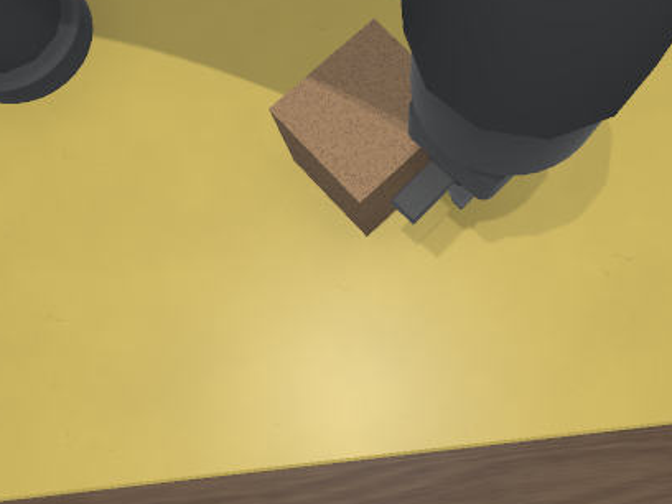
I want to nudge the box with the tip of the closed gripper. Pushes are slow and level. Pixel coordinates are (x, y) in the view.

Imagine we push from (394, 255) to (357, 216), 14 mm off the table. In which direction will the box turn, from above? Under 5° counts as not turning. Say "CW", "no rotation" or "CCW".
CW
